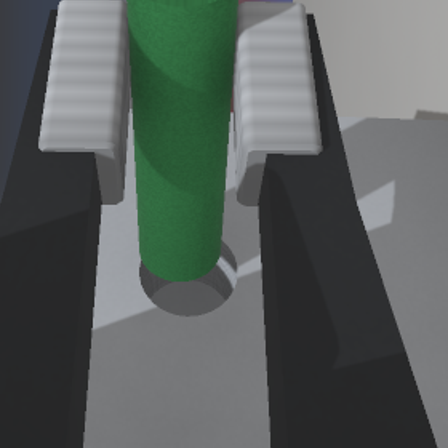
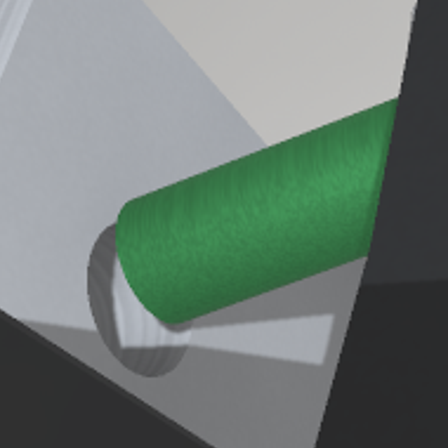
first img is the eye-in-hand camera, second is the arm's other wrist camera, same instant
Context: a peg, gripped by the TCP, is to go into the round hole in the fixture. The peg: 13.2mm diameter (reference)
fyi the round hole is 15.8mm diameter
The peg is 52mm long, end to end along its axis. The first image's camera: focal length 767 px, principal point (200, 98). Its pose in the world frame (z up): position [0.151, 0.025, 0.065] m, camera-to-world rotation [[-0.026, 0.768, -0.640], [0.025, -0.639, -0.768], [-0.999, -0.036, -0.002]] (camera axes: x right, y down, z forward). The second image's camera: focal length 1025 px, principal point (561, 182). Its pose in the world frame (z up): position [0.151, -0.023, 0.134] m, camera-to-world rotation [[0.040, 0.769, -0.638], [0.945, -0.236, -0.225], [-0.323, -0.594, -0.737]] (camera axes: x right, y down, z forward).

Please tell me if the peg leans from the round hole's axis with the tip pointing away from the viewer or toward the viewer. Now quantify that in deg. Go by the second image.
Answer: toward, 4 deg
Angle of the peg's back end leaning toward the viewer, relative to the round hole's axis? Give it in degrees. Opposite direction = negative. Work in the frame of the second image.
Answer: -4
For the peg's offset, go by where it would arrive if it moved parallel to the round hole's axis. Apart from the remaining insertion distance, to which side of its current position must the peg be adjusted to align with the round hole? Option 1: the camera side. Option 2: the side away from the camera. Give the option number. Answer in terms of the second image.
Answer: 1
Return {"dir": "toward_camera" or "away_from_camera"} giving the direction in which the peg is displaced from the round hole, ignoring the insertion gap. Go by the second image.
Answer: {"dir": "away_from_camera"}
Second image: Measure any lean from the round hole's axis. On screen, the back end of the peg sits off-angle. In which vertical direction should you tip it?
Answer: Down
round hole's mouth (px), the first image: (188, 270)
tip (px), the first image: (180, 246)
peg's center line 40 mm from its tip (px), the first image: (182, 53)
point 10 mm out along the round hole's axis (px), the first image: (189, 237)
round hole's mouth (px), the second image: (143, 298)
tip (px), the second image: (159, 260)
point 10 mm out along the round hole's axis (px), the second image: (231, 273)
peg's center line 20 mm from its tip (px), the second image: (340, 192)
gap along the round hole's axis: 2 mm
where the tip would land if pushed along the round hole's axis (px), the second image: (139, 266)
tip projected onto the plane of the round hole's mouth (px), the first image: (180, 254)
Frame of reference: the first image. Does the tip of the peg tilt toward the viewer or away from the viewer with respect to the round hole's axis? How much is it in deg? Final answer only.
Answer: toward, 6 deg
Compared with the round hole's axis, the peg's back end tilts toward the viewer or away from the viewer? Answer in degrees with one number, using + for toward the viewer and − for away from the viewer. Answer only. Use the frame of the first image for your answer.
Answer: -6
